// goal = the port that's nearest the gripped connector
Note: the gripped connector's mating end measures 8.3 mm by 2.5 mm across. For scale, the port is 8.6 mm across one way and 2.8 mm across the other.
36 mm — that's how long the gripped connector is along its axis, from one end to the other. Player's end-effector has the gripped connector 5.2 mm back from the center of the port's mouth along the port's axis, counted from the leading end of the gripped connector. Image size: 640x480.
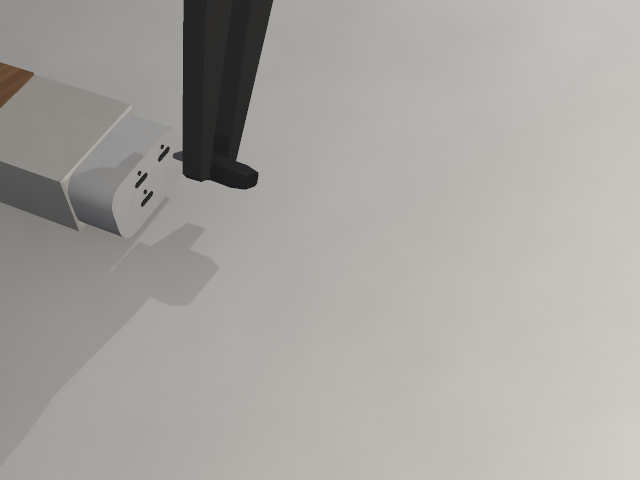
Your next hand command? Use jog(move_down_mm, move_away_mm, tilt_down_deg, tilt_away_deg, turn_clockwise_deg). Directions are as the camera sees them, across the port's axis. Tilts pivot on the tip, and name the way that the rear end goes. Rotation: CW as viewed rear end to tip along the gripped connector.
jog(1.7, -2.2, -2, 2, -32)

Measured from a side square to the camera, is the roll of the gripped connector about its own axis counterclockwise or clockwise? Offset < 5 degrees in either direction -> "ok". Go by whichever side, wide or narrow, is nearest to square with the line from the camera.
counterclockwise

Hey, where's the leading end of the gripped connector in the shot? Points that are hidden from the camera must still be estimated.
(178, 154)

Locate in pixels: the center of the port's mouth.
(163, 154)

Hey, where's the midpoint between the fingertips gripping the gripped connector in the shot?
(208, 174)

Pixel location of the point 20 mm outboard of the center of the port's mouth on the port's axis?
(204, 167)

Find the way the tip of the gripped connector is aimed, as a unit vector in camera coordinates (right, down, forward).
[-0.86, -0.32, 0.40]

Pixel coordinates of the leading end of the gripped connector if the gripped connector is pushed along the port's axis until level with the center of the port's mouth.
(167, 150)

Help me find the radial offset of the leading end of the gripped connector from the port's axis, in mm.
2.8

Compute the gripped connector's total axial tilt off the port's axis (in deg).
2
